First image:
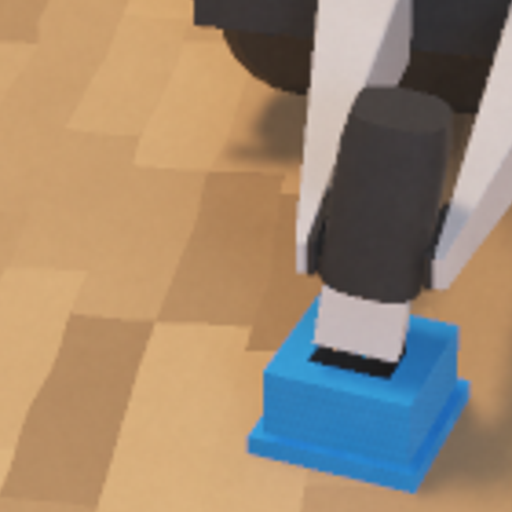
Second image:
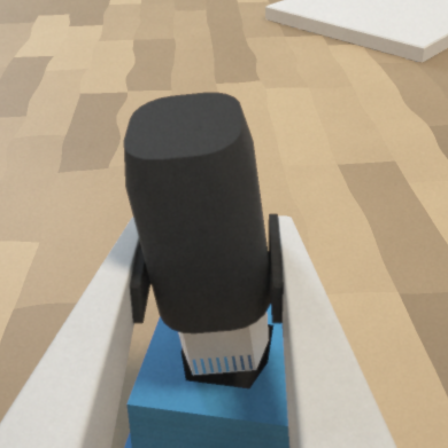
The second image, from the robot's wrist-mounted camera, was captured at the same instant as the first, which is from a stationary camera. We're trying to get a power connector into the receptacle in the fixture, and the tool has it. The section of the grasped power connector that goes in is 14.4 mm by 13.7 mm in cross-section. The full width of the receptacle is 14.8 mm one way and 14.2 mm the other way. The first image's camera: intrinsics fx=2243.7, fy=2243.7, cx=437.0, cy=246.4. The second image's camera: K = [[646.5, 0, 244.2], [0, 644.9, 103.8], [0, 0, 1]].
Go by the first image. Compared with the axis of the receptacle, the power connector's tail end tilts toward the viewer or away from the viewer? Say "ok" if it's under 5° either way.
ok
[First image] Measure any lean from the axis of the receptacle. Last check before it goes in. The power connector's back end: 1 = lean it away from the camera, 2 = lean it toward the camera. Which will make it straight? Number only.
2
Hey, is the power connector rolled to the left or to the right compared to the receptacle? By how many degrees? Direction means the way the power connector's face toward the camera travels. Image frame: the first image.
9° right
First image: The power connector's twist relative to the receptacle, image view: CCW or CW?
CCW
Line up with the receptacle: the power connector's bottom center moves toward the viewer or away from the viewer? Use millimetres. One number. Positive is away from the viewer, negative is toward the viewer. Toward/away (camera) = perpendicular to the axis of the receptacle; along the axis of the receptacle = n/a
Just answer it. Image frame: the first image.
0
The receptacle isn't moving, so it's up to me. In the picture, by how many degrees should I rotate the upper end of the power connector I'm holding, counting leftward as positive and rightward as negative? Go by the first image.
7°
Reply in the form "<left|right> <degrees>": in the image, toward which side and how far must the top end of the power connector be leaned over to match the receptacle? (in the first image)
left 7
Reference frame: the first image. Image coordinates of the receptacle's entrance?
(362, 348)
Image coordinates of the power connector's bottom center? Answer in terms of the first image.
(362, 334)
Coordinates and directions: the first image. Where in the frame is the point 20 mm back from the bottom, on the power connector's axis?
(380, 232)
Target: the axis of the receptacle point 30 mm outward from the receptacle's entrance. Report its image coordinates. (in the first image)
(365, 197)
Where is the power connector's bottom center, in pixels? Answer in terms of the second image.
(225, 337)
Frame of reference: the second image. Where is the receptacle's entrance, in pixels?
(225, 350)
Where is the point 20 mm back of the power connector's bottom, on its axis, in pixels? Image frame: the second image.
(208, 249)
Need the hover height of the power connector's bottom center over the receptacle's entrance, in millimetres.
3
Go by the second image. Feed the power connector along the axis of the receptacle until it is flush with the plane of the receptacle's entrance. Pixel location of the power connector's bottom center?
(225, 350)
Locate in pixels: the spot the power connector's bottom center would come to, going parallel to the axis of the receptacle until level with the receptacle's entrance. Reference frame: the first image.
(362, 348)
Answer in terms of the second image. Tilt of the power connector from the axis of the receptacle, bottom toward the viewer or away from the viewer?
away
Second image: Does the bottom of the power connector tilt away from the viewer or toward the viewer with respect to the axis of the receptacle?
away
